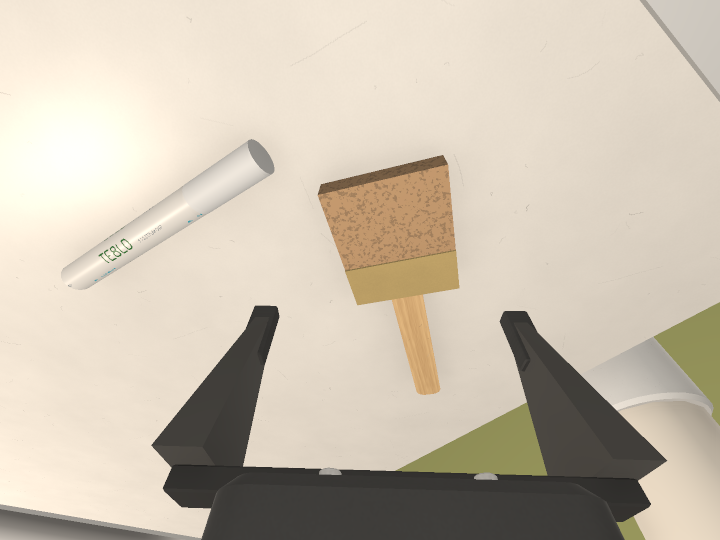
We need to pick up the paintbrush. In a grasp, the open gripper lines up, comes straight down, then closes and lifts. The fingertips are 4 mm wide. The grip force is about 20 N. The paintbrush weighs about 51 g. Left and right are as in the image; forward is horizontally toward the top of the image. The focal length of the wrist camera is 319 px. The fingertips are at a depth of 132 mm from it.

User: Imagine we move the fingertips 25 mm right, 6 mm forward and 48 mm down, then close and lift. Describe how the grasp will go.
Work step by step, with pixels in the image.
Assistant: Open fingertips: (344, 237) and (522, 240)
Their height above the table: 5 mm
Way in: a finger hits the paintbrush at (342, 238).
Answer: A finger hits the paintbrush on the way in.

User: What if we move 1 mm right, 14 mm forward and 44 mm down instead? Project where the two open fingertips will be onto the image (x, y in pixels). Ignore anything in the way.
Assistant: (296, 228) and (482, 231)

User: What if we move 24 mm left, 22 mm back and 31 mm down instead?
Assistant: (254, 297) and (425, 301)

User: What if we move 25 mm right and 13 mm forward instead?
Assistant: (337, 288) and (576, 293)

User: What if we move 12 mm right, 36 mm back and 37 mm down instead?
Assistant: (323, 309) and (484, 312)
